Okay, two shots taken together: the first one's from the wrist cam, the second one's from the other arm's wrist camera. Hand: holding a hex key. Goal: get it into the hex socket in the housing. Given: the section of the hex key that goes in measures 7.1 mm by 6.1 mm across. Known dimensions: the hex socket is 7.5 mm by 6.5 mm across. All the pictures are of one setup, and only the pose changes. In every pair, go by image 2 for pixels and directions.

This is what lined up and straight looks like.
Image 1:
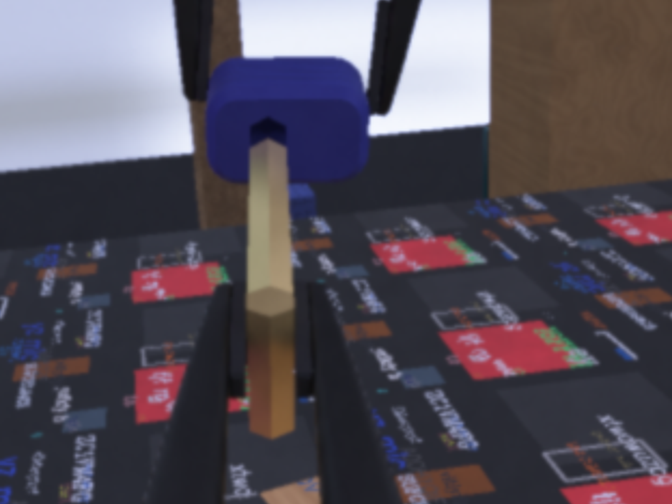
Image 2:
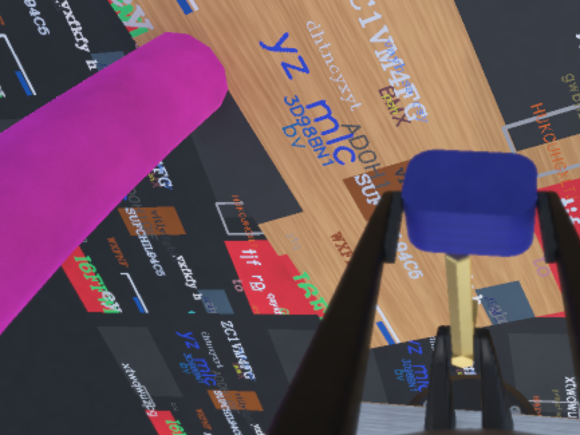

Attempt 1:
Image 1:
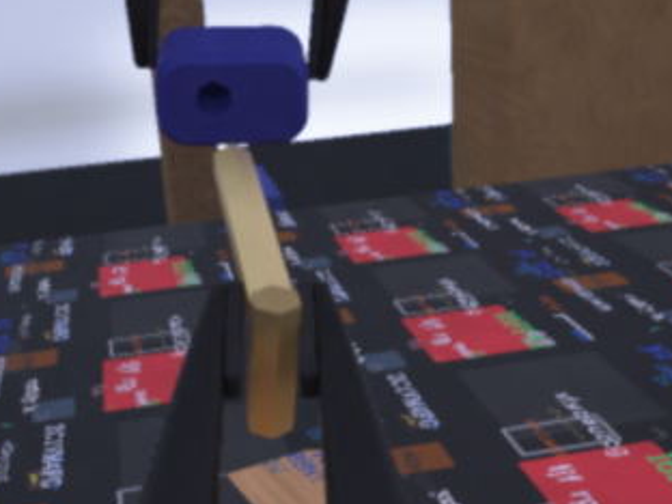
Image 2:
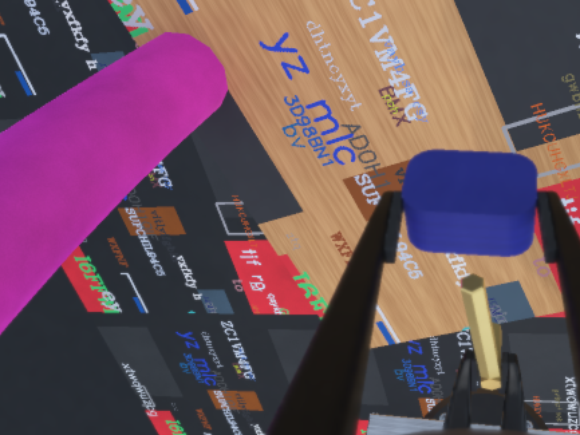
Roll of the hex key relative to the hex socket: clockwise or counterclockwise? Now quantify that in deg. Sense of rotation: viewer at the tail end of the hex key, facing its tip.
Clockwise, 3°
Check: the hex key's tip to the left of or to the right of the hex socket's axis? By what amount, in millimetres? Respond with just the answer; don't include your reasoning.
Right, 3 mm

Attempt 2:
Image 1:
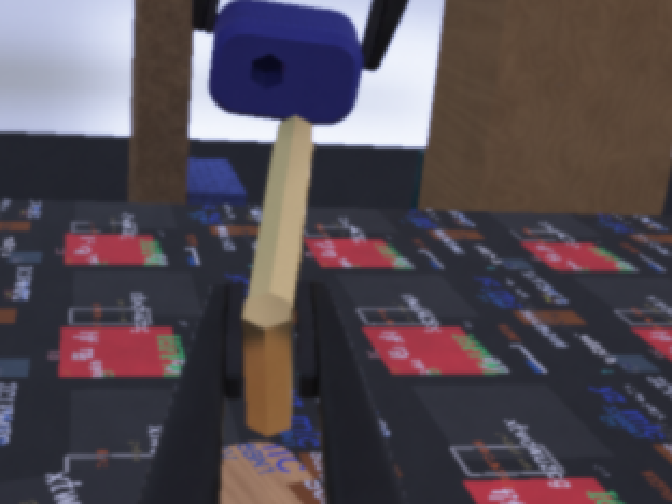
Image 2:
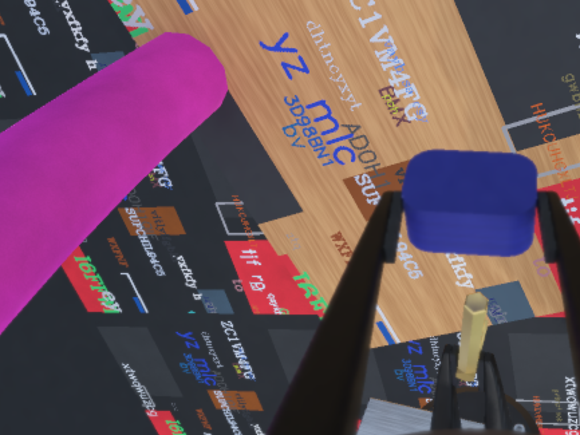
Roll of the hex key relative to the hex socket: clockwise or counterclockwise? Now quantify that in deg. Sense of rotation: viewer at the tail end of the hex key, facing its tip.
Counterclockwise, 9°
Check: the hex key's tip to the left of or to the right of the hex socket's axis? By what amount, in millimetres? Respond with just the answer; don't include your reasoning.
Right, 4 mm

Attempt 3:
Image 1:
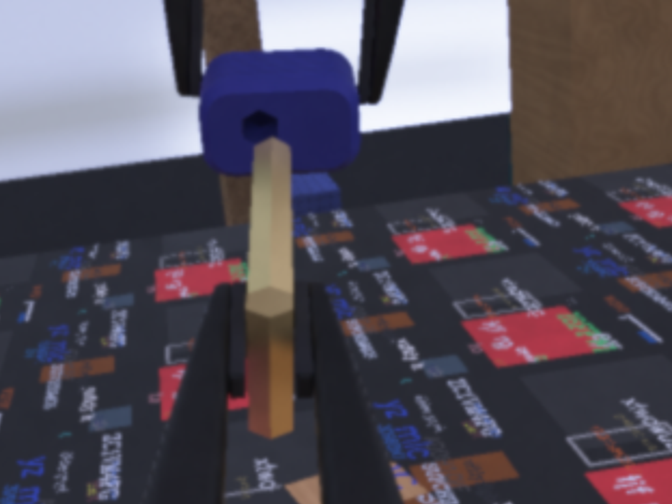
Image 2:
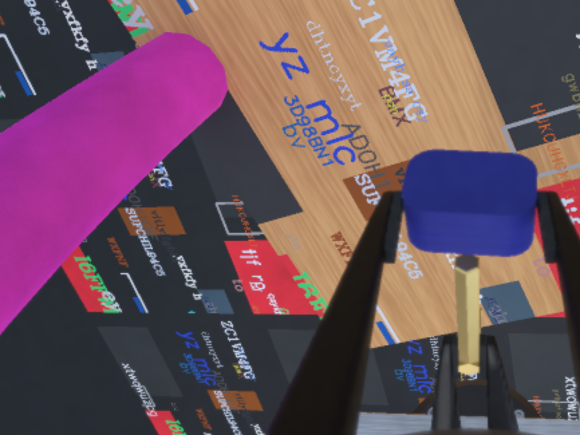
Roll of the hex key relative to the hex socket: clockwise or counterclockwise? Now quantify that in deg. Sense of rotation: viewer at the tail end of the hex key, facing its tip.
Clockwise, 2°
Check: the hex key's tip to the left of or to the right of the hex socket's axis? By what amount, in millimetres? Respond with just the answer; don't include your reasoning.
Right, 2 mm

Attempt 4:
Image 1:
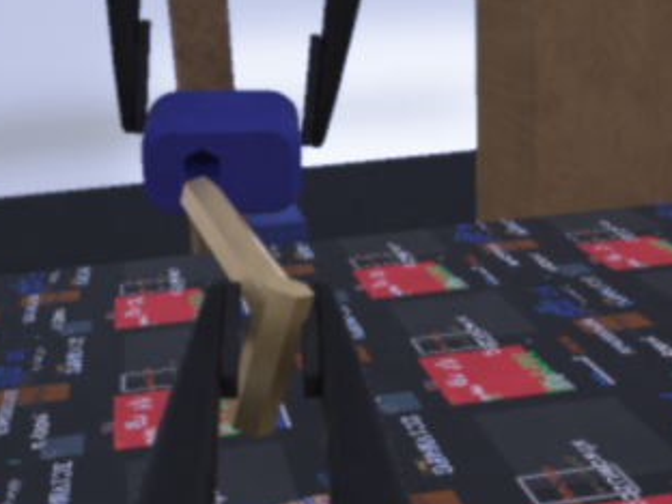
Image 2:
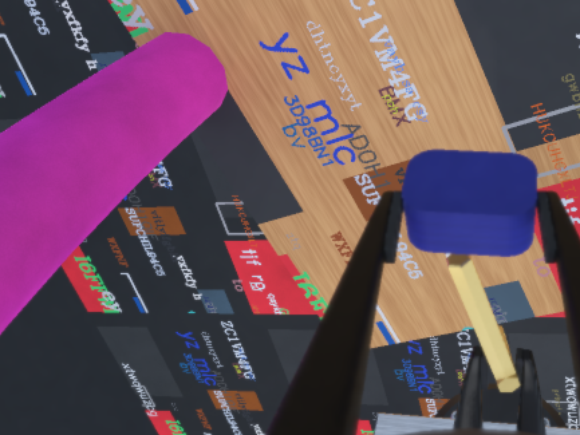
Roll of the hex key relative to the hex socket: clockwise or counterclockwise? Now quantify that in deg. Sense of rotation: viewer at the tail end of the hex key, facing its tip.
Clockwise, 17°
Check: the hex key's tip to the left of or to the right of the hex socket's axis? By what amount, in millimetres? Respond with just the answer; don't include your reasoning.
0 mm
